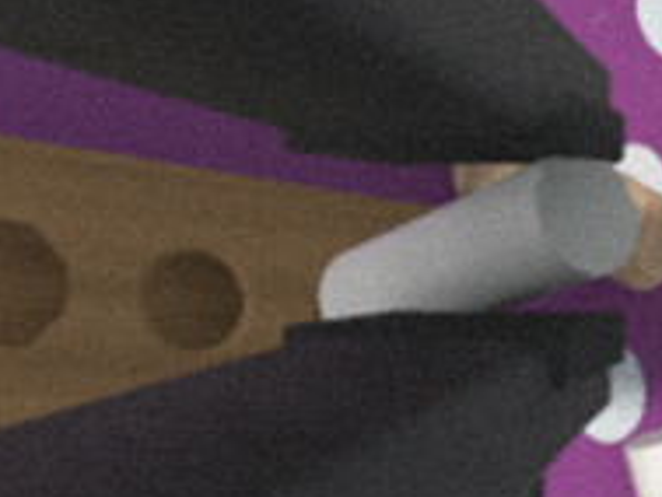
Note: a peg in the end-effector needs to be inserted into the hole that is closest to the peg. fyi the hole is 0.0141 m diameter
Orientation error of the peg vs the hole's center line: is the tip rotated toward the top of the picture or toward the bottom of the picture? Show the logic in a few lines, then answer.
Tip at (369, 301)
30 mm back along its center line: (527, 236)
If it were straight, that would be at (540, 269)
The difference has a component of 35.7 px toward the top of the picture
At about 9.97 px/mm, that's 35.7 / 9.97 = 3.6 mm
Its rear end leans asin(3.6 / 30) = 7° that way, so its tip points toward the bottom of the picture
Final answer: down

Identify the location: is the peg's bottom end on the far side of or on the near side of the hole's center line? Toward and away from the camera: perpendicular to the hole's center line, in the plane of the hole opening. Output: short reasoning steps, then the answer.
Tip at (369, 301), hole at (199, 299)
Gap along the axis ≈ 43.3 mm
Pushed straight in, it lands at (187, 335)
Its miss has a component of 19.0 px to the near side
Scale that way ≈ 7.08 px/mm
Offset = 19.0 / 7.08 = 2.7 mm
Final answer: near side
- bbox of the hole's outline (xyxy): [148, 249, 247, 350]
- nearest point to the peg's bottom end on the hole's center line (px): (381, 260)
